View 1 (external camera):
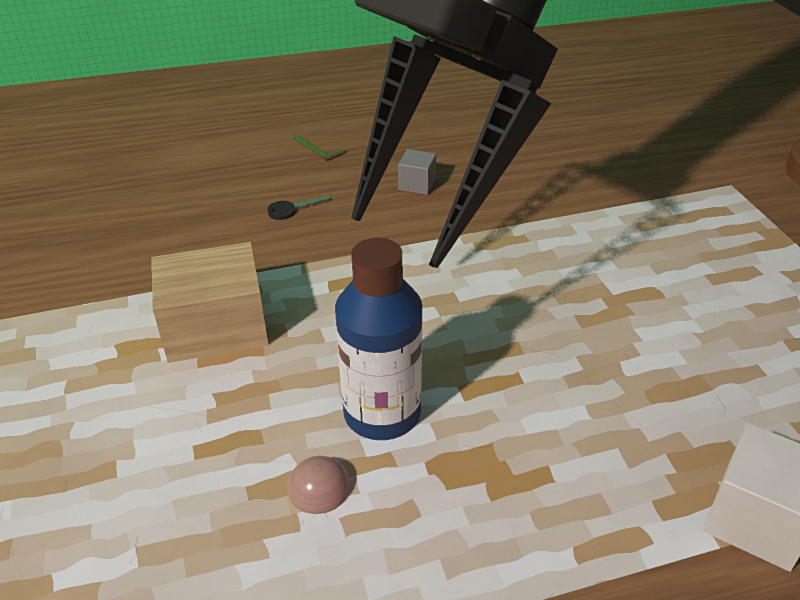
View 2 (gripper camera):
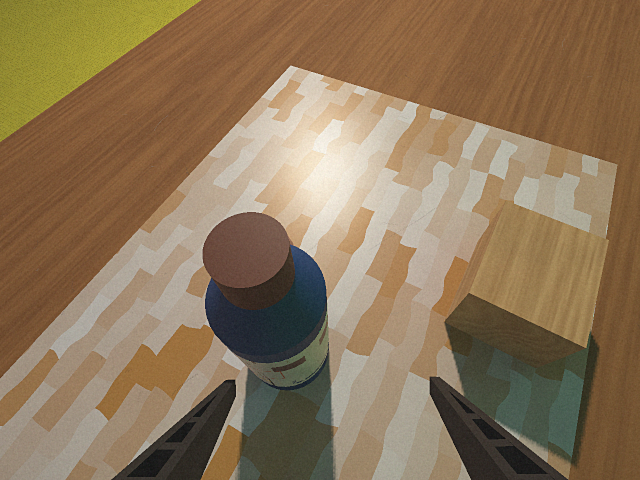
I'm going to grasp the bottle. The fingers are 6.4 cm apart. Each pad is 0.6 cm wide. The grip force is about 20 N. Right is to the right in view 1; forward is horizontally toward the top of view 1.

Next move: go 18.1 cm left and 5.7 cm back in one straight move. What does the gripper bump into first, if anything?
The bottle
